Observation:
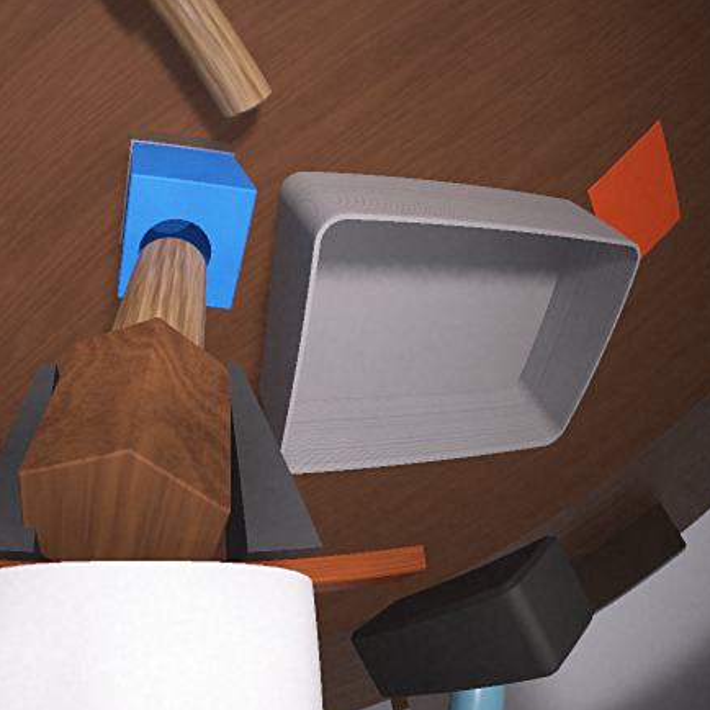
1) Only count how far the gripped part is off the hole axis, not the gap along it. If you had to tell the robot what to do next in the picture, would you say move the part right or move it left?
I'd say move it right.
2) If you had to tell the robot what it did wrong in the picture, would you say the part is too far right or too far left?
I'd say it's too far left.
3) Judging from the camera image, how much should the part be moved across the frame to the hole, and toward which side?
2.3 mm toward the right
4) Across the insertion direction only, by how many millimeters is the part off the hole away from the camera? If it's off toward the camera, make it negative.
+4.1 mm
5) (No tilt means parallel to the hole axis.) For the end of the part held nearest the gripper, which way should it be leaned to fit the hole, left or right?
right
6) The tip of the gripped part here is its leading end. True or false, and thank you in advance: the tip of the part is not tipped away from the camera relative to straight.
False
